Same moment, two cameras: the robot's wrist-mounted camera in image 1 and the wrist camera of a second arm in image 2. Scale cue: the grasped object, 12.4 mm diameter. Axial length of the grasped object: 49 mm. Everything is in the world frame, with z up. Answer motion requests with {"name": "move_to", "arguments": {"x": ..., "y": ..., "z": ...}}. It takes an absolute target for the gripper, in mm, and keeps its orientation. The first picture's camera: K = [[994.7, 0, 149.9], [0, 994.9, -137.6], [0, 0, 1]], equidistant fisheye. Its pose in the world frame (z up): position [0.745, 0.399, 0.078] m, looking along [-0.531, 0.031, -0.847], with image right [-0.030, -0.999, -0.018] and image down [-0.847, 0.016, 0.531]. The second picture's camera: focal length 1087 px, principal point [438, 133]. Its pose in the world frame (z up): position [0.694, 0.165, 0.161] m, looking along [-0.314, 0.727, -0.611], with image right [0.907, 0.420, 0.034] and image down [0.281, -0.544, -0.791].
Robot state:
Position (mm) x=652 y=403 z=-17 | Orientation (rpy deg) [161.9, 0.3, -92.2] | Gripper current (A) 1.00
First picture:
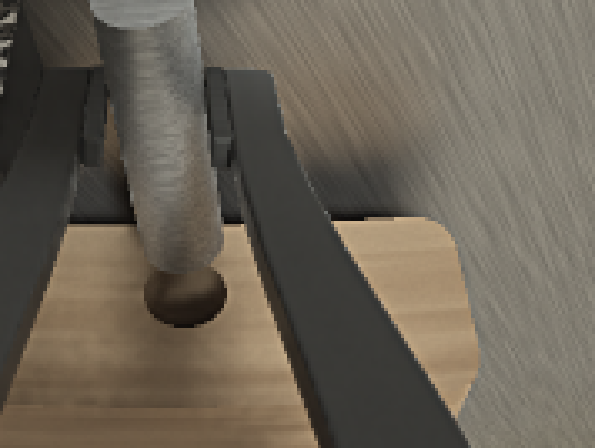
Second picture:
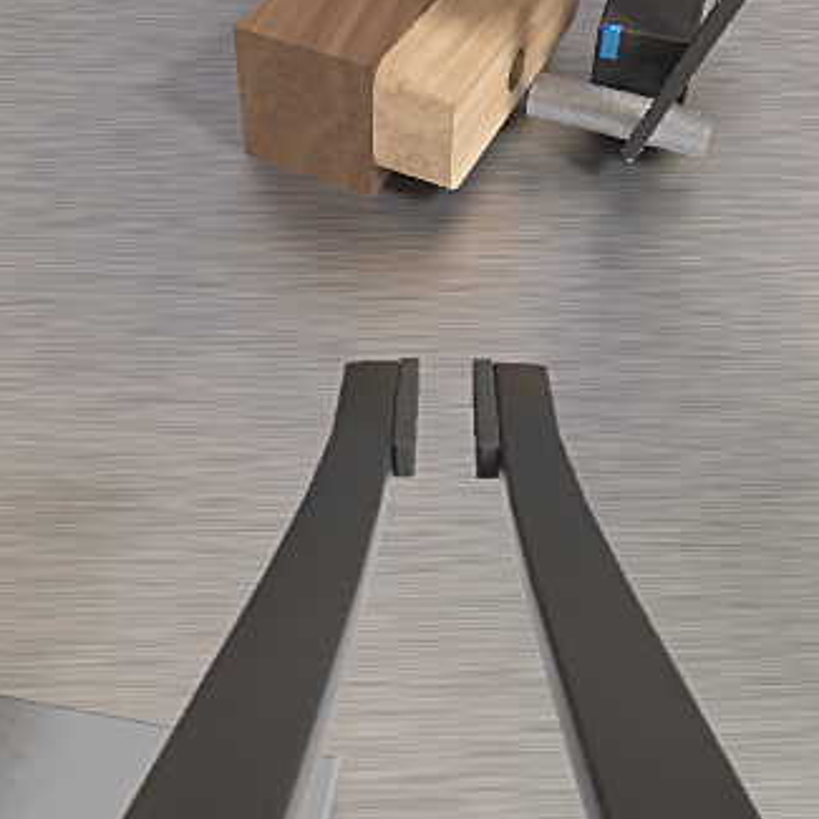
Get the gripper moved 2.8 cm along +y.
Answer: {"name": "move_to", "arguments": {"x": 652, "y": 431, "z": -17}}
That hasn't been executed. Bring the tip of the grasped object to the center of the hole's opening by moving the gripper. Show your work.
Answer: Now at x=652 y=403 z=-17
Move by x=-5 y=0 z=6
x: 652 - 5 = 647
y: 403 + 0 = 403
z: -17 + 6 = -11
Answer: {"name": "move_to", "arguments": {"x": 647, "y": 403, "z": -11}}
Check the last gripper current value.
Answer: 1.00 A
